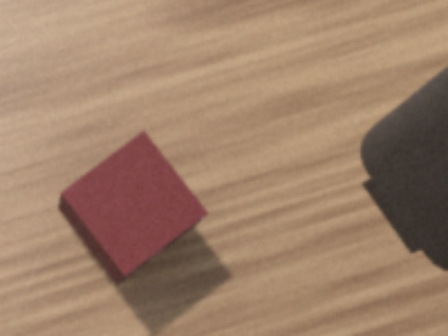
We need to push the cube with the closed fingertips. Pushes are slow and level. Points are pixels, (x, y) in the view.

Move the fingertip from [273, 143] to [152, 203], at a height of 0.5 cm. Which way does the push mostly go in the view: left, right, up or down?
left

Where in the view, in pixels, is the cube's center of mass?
[130, 210]

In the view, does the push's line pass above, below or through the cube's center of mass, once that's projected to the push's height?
Through it

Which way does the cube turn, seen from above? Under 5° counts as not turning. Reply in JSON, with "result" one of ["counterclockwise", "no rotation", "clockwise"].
{"result": "no rotation"}
